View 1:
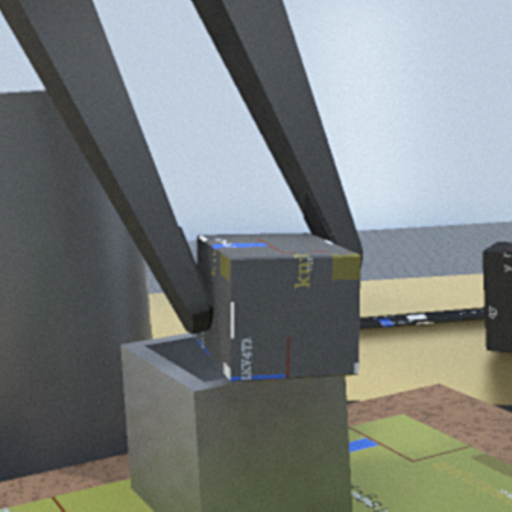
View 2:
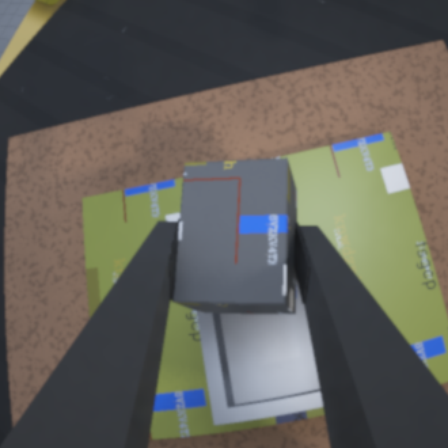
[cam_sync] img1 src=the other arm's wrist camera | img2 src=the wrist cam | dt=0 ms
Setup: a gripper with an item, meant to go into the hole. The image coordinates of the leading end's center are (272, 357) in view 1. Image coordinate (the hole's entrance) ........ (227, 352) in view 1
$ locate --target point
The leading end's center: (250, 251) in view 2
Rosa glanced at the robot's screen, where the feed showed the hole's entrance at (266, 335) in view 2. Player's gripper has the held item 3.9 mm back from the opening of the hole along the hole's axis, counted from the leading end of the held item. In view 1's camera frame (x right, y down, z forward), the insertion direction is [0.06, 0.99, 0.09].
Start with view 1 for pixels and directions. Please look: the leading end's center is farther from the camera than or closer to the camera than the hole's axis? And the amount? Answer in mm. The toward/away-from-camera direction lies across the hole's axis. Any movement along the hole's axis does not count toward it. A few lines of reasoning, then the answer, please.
Leading end at (272, 357), hole at (227, 352)
Gap along the axis ≈ 3.9 mm
Pushed straight in, it lands at (273, 376)
Its miss has a component of 27.4 px closer to the camera
Scale that way ≈ 1.36 px/mm
Offset = 27.4 / 1.36 = 20.1 mm
=> closer, 20.1 mm
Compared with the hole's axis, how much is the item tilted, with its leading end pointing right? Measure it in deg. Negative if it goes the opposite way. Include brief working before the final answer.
Leading end at (272, 357)
20 mm back along its center line: (273, 256)
If it were straight, that would be at (266, 257)
The difference has a component of 7.4 px right
At about 5.12 px/mm, that's 7.4 / 5.12 = 1.4 mm
Its back end leans asin(1.4 / 20) = 4° that way, so its leading end points left
=> -4
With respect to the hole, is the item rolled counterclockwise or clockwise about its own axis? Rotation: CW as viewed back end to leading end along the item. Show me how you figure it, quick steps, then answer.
Across its leading end, its midline runs from (211, 360) to (331, 354)
Matched to the hole, that would run from (215, 363) to (325, 351)
So it's rolled about 12° clockwise
=> clockwise
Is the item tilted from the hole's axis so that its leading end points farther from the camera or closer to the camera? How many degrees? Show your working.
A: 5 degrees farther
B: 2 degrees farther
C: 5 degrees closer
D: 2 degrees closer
If it were straight, the item would be seen about 74° from end-on
It's seen about 76° from end-on
Its back end leans 76 - 74 = 2° farther from the camera, so its leading end points closer to the camera
=> D
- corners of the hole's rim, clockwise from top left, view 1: (143, 345), (245, 327), (317, 359), (204, 382)
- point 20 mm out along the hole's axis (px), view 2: (259, 330)
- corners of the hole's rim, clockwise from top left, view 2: (207, 282), (302, 263), (328, 389), (227, 408)
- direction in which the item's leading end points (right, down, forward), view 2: [0.24, 0.45, 0.86]
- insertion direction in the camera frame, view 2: [0.17, 0.47, 0.87]
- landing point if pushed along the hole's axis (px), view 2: (251, 255)
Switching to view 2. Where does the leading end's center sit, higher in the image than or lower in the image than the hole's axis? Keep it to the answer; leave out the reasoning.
higher
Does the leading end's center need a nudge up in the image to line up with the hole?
no
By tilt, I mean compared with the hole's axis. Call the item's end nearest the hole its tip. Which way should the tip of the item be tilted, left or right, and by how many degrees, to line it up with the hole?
Left, 5 degrees
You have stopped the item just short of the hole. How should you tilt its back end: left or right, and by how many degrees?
Right, 5°
